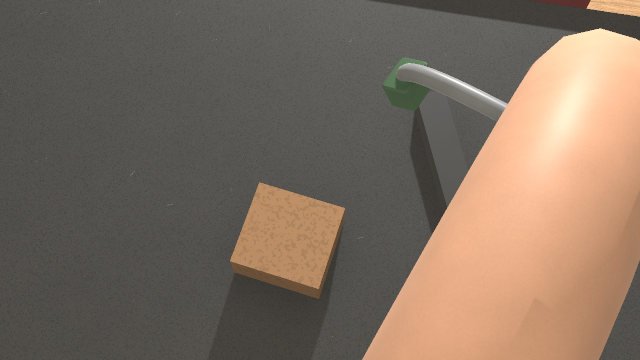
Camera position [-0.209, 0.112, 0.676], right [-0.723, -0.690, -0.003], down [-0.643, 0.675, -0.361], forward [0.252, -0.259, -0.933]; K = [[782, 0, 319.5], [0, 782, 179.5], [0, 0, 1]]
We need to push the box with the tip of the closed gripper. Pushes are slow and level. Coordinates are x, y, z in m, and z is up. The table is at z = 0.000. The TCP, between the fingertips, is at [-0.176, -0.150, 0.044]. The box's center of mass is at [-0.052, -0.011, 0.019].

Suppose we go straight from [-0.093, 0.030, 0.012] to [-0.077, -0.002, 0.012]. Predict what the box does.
It slides, and turns counterclockwise by about 20° (seen from above).
